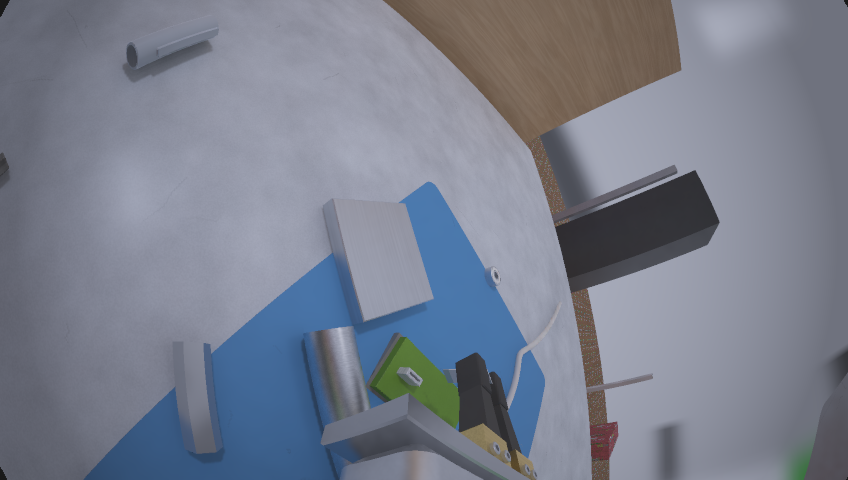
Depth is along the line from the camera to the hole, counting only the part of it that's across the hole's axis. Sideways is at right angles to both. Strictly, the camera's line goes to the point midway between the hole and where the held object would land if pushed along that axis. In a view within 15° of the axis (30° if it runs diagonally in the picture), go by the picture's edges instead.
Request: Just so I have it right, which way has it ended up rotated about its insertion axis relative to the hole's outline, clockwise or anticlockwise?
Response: Clockwise

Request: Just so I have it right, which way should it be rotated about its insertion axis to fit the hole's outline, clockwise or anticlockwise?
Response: Anticlockwise

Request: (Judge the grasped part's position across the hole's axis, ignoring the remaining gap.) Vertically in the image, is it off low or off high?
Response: High

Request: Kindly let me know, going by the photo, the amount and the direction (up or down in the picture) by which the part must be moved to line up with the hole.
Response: Down, 2 mm

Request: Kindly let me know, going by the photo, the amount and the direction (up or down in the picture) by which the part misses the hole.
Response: Up, 2 mm

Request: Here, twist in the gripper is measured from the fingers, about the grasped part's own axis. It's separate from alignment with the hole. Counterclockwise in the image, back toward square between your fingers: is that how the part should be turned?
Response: Yes

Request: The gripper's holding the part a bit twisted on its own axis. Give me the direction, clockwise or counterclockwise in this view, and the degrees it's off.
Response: Clockwise, 24.0°

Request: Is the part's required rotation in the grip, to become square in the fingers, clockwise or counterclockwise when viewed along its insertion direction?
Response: Counterclockwise

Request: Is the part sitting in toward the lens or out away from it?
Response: out
